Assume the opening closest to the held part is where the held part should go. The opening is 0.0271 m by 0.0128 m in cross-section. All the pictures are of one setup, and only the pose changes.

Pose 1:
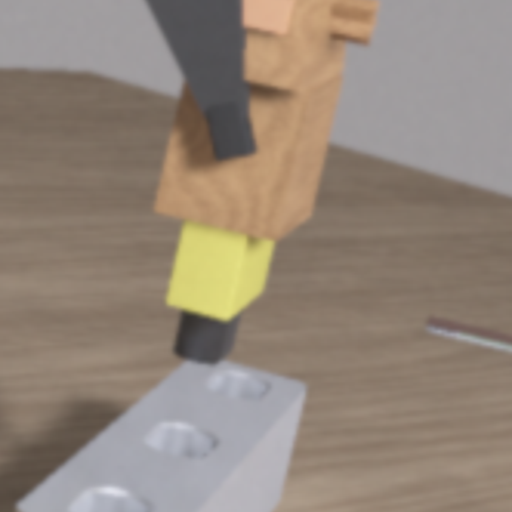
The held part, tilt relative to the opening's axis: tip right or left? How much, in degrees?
0 degrees

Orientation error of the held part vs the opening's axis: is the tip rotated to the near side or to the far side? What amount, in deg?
0 degrees

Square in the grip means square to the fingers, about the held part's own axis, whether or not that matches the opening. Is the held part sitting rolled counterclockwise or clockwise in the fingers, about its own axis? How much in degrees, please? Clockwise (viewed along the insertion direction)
0 degrees

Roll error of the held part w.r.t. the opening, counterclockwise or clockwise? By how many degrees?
0 degrees

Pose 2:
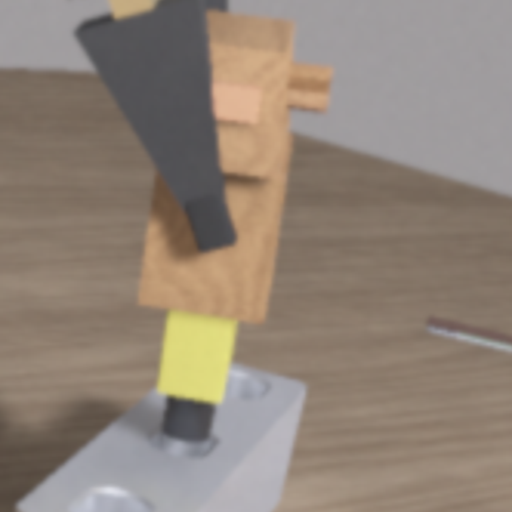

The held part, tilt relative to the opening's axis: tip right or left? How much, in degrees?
5 degrees right

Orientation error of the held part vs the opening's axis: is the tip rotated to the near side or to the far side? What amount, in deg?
4 degrees to the far side

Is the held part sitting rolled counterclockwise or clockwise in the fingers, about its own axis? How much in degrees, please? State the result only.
0 degrees

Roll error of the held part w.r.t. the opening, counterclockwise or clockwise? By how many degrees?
9 degrees counterclockwise

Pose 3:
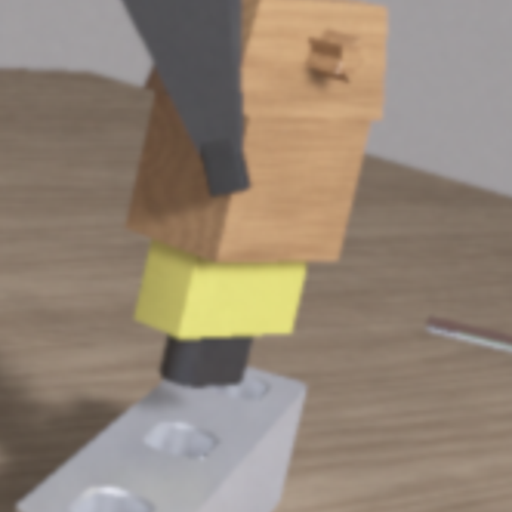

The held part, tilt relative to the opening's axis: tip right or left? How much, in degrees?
0 degrees

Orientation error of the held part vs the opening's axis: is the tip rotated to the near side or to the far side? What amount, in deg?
0 degrees

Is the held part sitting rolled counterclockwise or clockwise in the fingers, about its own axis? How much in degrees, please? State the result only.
27 degrees clockwise

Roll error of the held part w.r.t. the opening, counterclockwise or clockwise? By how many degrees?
27 degrees clockwise

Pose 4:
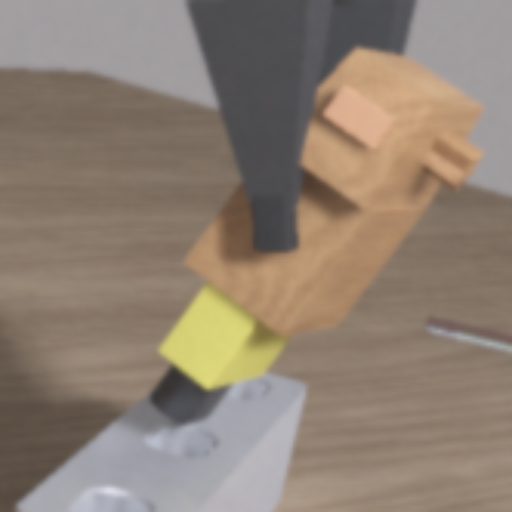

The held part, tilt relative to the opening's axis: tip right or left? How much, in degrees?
22 degrees left

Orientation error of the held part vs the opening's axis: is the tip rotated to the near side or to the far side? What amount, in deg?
2 degrees to the far side

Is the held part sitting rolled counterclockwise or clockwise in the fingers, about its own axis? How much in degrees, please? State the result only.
1 degree clockwise

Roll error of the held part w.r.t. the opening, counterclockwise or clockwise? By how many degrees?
8 degrees clockwise

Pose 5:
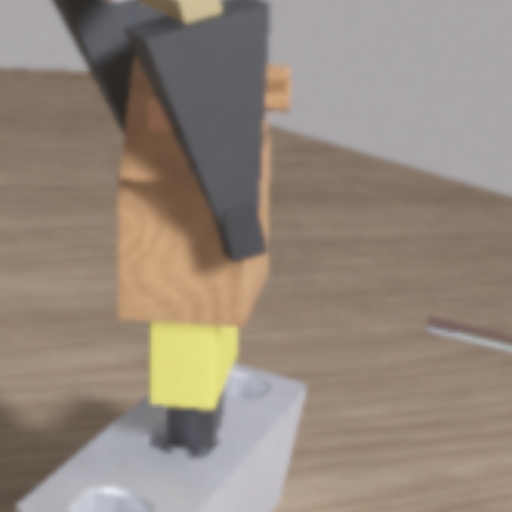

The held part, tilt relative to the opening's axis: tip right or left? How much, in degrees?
11 degrees right

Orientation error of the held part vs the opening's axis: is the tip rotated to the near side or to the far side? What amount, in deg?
5 degrees to the far side

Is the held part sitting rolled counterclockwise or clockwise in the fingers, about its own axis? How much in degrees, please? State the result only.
25 degrees clockwise

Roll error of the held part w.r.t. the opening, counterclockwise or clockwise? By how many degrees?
4 degrees counterclockwise

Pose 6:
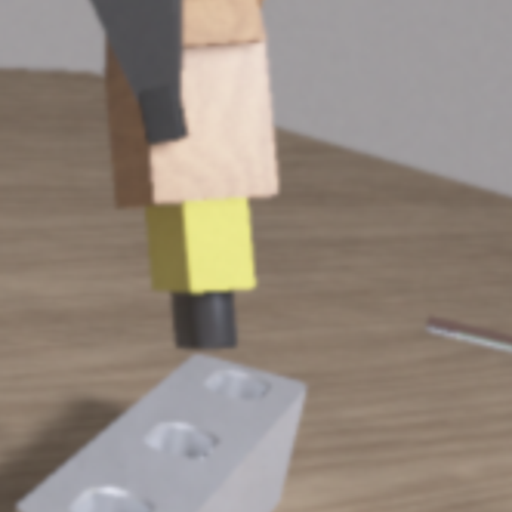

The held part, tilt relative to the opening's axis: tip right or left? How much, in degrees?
17 degrees right

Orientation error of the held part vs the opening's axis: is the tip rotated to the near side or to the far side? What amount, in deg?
11 degrees to the near side

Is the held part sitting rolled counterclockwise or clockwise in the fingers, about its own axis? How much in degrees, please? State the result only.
26 degrees counterclockwise

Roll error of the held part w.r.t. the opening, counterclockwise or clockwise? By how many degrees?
24 degrees counterclockwise

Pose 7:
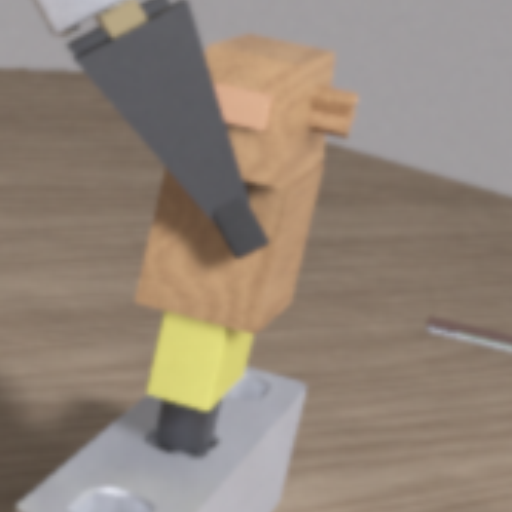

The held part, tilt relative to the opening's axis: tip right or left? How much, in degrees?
0 degrees

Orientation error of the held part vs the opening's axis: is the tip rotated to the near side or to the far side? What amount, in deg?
0 degrees

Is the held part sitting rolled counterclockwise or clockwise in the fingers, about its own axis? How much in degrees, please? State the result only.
16 degrees clockwise

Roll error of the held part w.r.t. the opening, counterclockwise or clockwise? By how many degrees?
0 degrees

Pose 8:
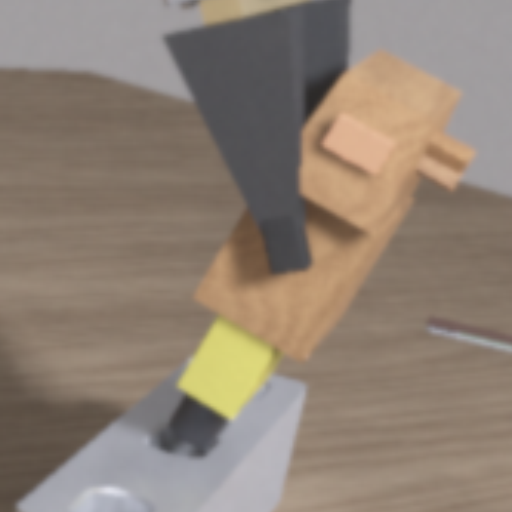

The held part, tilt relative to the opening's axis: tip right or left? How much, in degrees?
16 degrees left

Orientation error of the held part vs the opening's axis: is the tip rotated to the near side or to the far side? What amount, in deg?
5 degrees to the far side

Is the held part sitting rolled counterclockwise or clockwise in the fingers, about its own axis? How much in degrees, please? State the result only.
0 degrees

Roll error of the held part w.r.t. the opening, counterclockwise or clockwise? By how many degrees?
0 degrees
